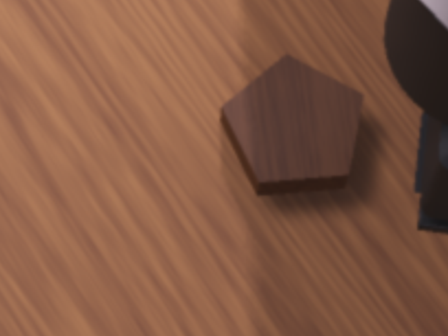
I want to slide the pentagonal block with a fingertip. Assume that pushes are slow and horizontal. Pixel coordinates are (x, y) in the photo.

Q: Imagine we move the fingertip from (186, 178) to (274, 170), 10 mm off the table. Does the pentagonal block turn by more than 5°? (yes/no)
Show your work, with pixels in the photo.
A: In the photo, it goes mostly right.
The center of mass is at (294, 129). Projected to the push's height, it's at (295, 125).
The push's line passes below the center of mass.
Pushing right, below the center of mass, turns it counterclockwise.
Answer: yes
